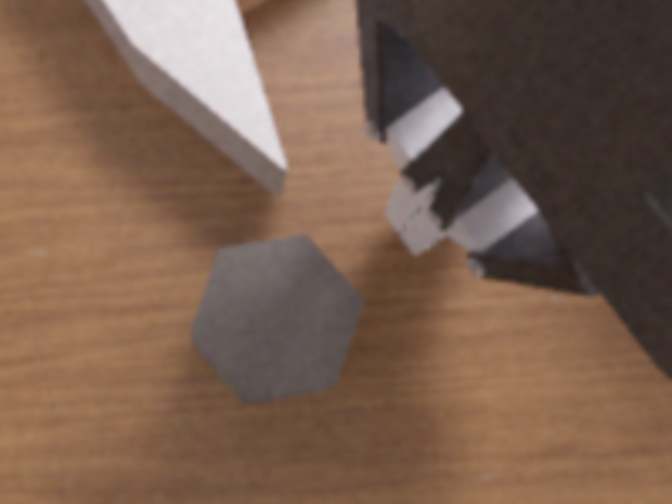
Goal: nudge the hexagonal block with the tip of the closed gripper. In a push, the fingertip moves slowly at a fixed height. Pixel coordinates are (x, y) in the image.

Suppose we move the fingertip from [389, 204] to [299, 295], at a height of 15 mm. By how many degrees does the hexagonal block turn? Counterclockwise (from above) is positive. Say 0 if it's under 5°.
0
